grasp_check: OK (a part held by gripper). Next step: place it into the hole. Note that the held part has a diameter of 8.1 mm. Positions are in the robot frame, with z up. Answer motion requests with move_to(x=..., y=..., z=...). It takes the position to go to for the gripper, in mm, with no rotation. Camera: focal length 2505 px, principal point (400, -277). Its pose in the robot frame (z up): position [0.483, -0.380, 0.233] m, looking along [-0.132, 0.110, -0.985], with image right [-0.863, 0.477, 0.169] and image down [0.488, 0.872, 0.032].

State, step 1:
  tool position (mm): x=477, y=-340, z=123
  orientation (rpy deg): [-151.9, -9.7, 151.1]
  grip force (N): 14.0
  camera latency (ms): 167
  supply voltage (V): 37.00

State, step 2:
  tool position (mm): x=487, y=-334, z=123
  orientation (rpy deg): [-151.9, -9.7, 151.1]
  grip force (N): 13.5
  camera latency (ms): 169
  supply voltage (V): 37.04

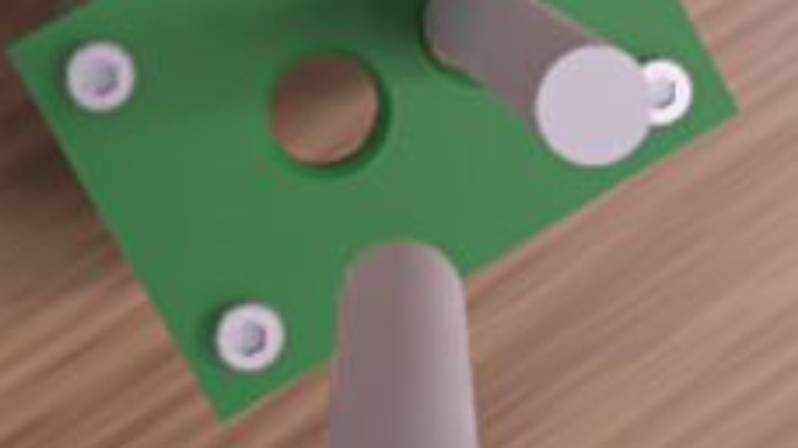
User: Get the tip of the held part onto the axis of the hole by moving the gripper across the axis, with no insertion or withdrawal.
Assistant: move_to(x=484, y=-337, z=123)
